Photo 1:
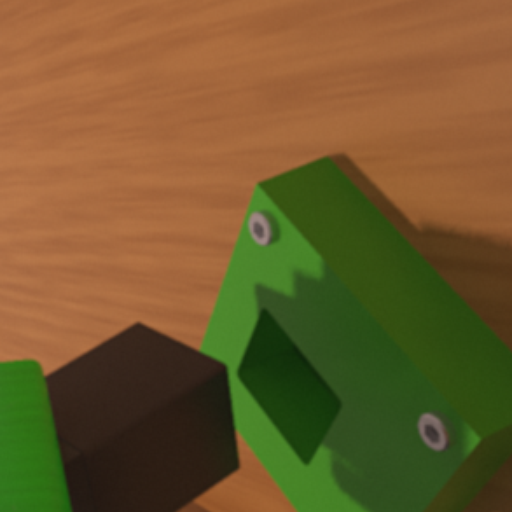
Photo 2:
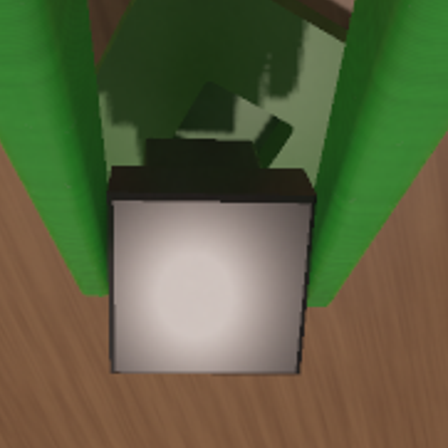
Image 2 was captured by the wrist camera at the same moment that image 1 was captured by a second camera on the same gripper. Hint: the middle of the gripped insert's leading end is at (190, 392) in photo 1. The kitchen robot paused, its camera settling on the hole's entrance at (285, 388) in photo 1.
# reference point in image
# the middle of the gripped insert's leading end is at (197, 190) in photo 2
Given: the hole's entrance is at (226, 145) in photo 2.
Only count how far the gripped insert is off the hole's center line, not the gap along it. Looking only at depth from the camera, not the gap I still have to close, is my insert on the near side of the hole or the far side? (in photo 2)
It's on the far side.
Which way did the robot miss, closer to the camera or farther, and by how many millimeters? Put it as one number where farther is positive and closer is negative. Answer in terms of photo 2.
+1.7 mm
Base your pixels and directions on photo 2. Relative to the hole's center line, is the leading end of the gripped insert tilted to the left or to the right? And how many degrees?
left, 3°
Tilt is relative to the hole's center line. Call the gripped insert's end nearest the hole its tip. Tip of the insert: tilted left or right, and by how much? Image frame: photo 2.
Left by 3°
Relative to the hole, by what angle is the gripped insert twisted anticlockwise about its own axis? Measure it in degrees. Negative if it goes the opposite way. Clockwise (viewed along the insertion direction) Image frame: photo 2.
+28
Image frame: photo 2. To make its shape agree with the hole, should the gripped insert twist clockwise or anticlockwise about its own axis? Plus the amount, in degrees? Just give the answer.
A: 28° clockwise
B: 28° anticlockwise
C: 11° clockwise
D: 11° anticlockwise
A
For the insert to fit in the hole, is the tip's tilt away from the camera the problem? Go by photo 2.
Yes
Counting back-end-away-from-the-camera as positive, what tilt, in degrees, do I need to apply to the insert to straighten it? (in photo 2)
8 degrees
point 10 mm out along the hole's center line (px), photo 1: (240, 408)
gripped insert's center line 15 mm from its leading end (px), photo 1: (126, 433)
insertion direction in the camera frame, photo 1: [0.89, -0.36, 0.28]
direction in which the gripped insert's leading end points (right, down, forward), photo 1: [0.81, -0.44, 0.38]
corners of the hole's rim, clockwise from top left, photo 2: (207, 79), (296, 127), (243, 205), (157, 162)
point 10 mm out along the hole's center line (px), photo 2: (227, 164)
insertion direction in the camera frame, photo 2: [0.01, -0.55, 0.84]
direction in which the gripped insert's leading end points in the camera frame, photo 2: [-0.04, -0.42, 0.91]
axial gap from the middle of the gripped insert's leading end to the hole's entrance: 18.7 mm
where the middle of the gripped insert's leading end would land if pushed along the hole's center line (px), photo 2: (198, 152)
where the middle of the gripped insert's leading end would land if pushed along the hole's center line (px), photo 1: (276, 354)
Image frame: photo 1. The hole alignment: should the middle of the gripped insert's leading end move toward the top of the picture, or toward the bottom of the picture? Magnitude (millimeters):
down, 6.3 mm
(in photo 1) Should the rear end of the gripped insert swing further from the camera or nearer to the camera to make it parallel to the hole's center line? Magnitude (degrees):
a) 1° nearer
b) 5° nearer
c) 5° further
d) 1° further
c
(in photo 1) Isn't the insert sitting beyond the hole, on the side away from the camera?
No
